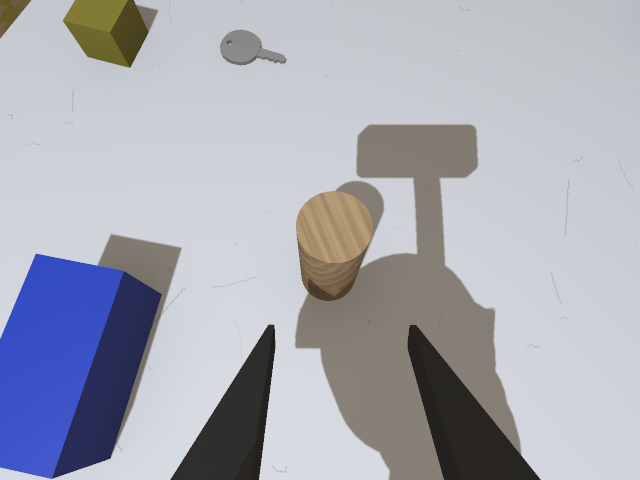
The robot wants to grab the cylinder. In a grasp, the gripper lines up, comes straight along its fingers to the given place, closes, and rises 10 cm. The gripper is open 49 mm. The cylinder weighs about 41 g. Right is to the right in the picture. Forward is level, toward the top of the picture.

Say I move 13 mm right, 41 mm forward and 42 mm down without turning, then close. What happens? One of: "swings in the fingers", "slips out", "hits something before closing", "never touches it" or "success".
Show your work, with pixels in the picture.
Open fingertips: (311, 259) and (411, 260)
Their height above the table: 51 mm
Way in: a finger hits the cylinder at (310, 266).
Answer: hits something before closing

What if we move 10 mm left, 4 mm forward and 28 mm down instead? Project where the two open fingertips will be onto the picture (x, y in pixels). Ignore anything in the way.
(257, 331) and (371, 332)

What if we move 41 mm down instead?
(282, 345) and (390, 345)
